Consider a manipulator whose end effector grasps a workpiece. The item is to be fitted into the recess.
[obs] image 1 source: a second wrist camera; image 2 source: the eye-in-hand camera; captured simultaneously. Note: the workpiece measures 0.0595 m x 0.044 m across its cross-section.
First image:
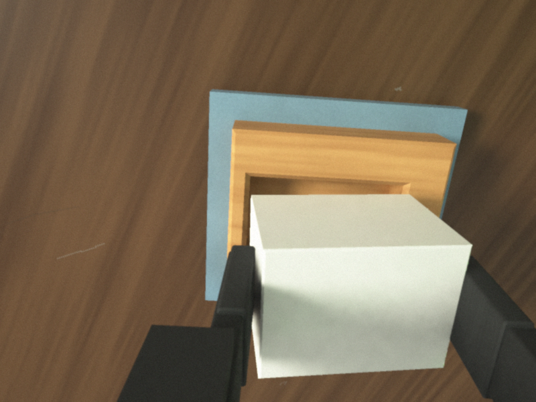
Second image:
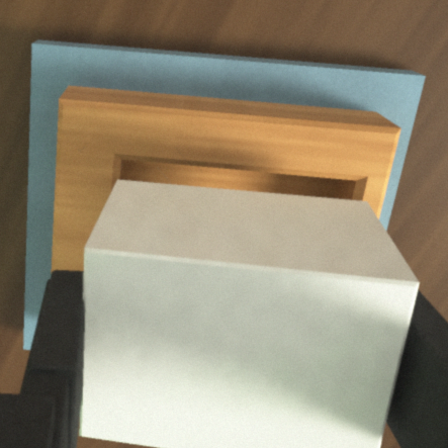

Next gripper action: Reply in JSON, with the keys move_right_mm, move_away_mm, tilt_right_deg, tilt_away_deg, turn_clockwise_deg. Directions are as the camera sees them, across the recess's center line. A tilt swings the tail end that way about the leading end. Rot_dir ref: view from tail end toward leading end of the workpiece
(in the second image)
{"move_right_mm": 0.4, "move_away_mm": 0.1, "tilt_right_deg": 5, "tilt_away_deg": 2, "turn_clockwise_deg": 2}

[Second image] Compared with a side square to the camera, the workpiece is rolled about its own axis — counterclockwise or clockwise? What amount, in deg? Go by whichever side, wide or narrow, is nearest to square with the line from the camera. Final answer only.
7.6° clockwise
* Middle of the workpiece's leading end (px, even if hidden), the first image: (326, 247)
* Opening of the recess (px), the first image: (321, 235)
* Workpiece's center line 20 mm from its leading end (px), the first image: (340, 274)
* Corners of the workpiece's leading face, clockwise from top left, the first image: (252, 196), (406, 195), (390, 292), (250, 296)
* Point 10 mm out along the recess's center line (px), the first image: (324, 246)
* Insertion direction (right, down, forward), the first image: [-0.02, -0.36, 0.93]
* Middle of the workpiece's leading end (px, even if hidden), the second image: (229, 270)
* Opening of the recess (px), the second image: (226, 252)
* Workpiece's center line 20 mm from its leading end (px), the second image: (230, 309)
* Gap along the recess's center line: 11.1 mm
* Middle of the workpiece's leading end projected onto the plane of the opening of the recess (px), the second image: (224, 252)
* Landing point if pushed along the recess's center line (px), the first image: (322, 234)
